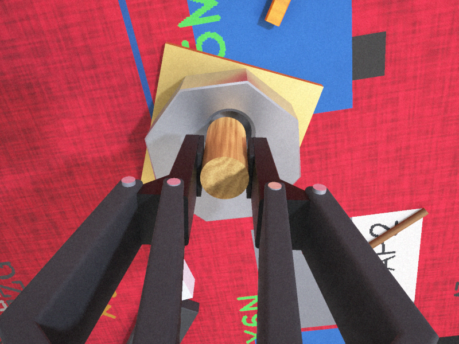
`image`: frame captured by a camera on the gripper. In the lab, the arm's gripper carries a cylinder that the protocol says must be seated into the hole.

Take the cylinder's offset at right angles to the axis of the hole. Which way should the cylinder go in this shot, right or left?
It should go right.
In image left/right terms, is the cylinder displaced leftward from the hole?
Yes
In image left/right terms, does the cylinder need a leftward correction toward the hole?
No
